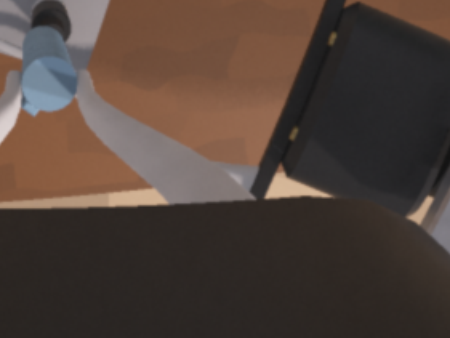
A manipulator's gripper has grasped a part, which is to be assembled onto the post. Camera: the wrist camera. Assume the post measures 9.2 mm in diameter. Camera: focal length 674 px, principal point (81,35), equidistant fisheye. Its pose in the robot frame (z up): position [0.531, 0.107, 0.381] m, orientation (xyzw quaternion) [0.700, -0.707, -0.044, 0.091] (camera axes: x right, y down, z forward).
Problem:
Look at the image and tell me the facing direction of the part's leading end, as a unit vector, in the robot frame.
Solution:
[-0.05, 0.02, -1.00]
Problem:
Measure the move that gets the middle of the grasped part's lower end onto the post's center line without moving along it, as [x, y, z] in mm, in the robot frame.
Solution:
[-0.4, -3.3, 0.0]
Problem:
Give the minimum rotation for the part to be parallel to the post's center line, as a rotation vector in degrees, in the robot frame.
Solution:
[-1, -3, 0]
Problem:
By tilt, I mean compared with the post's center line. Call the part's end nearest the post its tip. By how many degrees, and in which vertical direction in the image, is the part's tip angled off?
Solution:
2.7° down
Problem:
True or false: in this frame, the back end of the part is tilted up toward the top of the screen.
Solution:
True
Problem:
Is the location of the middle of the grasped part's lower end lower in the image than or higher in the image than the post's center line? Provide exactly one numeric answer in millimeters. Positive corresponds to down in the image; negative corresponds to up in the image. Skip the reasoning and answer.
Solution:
-0.4
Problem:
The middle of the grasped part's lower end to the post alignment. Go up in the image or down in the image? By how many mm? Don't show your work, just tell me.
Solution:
down, 0.4 mm
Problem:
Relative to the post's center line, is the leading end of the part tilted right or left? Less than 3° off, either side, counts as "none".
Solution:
none
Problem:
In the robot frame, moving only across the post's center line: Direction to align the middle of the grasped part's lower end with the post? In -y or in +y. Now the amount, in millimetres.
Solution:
-y, 3.3 mm
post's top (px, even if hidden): (53,41)
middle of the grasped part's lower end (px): (43,46)
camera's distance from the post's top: 22.2 cm
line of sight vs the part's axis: 9.3°
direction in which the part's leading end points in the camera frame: [-0.08, -0.14, 0.99]
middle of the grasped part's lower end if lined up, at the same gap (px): (53,47)
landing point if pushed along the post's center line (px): (42,40)
